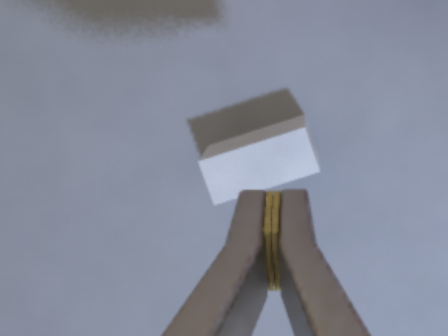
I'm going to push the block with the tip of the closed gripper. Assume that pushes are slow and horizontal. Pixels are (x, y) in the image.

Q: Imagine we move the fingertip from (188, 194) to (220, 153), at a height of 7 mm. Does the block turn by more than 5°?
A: Yes
